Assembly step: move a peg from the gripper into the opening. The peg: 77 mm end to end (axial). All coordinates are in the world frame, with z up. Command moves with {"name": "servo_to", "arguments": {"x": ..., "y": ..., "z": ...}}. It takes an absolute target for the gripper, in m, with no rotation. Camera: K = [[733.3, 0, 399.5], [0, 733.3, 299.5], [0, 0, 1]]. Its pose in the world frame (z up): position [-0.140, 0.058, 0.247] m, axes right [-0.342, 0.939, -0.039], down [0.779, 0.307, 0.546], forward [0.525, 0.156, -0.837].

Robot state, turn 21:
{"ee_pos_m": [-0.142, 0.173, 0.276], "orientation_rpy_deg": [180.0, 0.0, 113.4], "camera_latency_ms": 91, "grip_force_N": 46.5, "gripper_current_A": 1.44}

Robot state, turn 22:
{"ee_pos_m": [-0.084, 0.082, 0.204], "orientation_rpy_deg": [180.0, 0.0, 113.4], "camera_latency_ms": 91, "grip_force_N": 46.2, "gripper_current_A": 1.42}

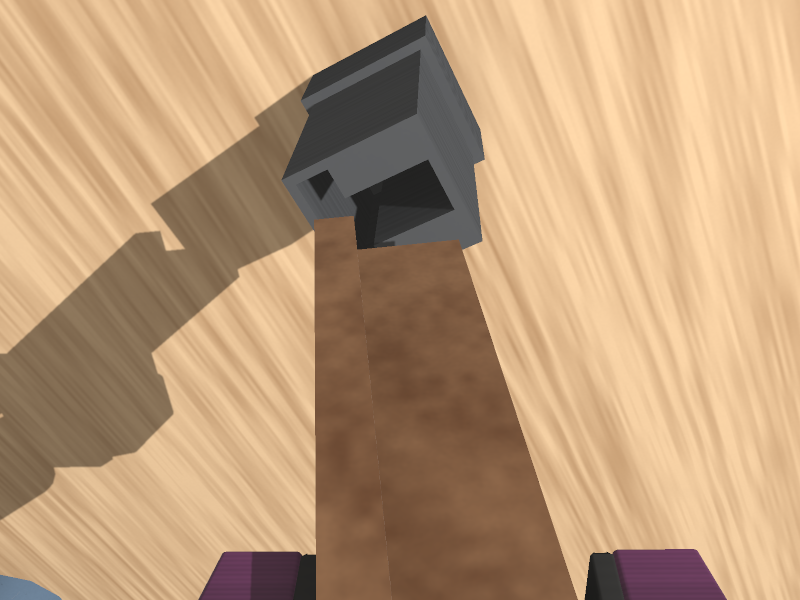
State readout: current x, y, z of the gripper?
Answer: [-0.084, 0.082, 0.204]

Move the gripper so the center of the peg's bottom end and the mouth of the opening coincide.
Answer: {"name": "servo_to", "arguments": {"x": -0.087, "y": 0.079, "z": 0.190}}

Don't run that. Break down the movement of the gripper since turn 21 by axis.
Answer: [0.058, -0.091, -0.072]
